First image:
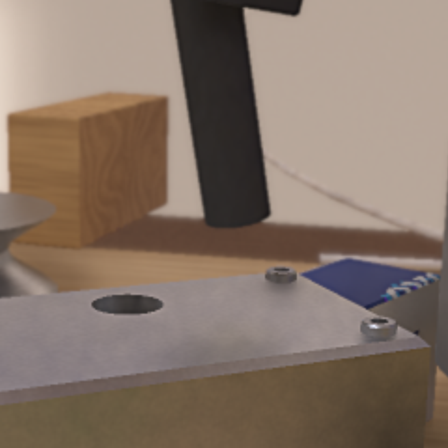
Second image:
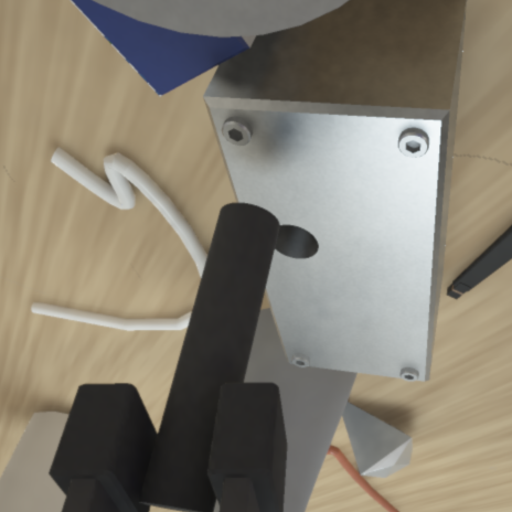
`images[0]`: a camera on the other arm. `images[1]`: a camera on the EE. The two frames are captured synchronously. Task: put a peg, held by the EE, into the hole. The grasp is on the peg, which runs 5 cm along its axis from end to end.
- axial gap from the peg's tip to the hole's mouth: 12.0 mm

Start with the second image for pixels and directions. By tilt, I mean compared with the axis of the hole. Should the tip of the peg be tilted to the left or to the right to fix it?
The tip should be tilted to the right.
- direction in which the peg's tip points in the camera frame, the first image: [0.13, 0.93, 0.33]
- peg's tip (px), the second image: x=249, y=219

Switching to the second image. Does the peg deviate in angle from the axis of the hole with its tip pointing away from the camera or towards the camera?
towards

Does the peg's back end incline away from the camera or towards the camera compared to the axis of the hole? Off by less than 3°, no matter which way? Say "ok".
away
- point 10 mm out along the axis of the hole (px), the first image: x=127, y=241
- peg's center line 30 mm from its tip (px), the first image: x=210, y=31
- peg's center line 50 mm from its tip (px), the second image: x=176, y=508
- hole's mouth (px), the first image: x=127, y=304
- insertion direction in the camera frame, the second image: [0.19, -0.82, 0.54]

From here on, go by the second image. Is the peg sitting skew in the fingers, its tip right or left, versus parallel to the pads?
right
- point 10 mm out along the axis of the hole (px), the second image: x=282, y=278
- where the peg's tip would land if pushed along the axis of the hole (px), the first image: x=236, y=289
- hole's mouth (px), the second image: x=293, y=242
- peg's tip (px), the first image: x=238, y=217

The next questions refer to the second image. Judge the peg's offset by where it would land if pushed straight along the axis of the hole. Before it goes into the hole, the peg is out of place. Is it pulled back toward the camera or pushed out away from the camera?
Pulled back

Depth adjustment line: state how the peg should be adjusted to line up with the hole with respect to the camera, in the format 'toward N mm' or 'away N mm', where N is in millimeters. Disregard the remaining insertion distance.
away 17.2 mm
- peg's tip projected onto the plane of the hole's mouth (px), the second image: x=267, y=173

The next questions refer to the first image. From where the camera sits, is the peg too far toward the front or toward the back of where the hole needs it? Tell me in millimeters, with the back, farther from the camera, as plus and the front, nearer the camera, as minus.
+9.5 mm

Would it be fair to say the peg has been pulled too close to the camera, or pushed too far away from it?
pushed

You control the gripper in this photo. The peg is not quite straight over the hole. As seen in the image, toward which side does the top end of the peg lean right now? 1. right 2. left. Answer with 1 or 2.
2

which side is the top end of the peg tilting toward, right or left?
left
